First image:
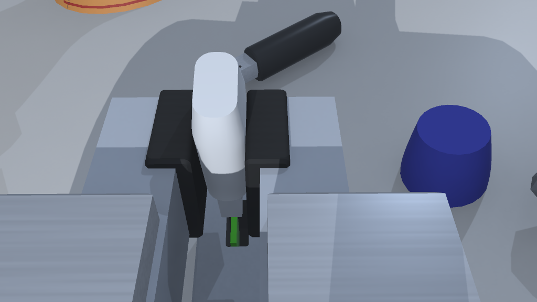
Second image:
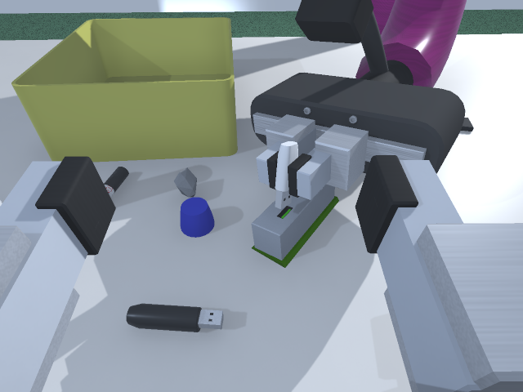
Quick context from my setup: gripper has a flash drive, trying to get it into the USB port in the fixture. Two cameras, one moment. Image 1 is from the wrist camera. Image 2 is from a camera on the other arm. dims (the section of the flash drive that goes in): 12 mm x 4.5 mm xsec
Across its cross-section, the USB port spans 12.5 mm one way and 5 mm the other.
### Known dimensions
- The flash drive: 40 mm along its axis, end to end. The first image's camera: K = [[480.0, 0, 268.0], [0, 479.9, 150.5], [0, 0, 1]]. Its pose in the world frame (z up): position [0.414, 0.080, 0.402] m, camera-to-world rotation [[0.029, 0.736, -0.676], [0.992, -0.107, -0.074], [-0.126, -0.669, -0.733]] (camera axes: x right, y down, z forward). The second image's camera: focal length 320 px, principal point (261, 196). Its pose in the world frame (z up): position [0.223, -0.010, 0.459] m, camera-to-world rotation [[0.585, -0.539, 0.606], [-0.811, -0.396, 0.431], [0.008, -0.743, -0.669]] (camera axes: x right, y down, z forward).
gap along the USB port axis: 8 mm
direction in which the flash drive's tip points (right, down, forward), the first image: [-0.01, 0.46, 0.89]
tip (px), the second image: (283, 205)

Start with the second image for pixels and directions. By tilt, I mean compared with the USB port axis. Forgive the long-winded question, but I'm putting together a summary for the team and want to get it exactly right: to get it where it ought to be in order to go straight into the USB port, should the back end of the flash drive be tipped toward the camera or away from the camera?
Toward

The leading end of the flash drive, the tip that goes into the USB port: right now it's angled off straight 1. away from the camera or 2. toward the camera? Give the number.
2
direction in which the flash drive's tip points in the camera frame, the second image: [-0.06, 0.90, 0.43]
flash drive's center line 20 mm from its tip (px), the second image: (286, 175)
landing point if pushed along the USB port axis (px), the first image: (234, 212)
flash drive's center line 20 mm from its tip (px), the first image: (225, 148)
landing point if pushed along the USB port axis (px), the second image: (283, 214)
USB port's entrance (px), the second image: (285, 212)

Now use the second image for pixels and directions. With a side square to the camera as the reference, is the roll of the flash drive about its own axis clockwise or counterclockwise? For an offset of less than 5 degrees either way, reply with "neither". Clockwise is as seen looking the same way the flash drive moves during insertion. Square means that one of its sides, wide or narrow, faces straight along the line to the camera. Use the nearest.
clockwise
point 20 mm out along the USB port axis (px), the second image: (283, 187)
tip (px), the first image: (232, 191)
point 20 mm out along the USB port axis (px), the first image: (232, 164)

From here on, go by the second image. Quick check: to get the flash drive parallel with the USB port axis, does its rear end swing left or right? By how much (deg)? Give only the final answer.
8.4 degrees left

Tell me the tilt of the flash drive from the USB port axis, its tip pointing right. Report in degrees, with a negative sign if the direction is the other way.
-8.4
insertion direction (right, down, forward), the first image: [0.01, 0.68, 0.74]
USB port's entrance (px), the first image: (237, 222)
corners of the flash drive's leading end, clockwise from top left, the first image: (223, 166), (243, 166), (242, 217), (221, 217)

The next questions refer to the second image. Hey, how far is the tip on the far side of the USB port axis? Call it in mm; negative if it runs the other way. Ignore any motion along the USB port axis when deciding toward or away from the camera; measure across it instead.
-3

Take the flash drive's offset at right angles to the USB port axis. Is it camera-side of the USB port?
Yes.
